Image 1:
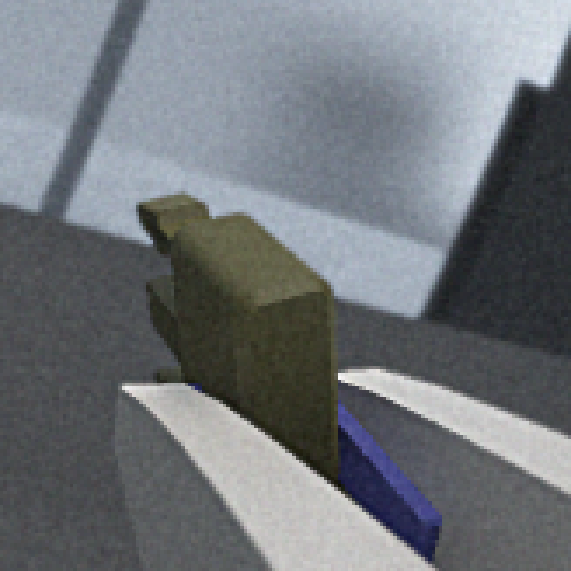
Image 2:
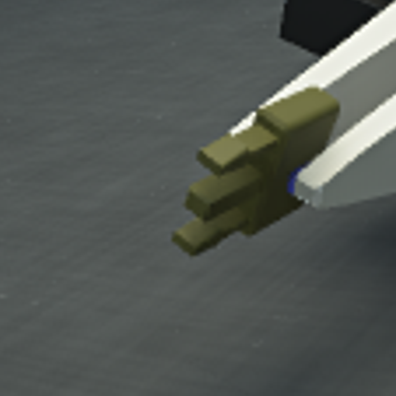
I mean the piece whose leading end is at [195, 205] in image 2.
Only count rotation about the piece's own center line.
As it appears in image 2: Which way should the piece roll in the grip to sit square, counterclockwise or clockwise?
counterclockwise
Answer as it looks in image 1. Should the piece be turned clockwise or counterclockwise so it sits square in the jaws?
clockwise
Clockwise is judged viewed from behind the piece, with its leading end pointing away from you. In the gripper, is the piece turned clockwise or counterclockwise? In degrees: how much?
counterclockwise, 11°
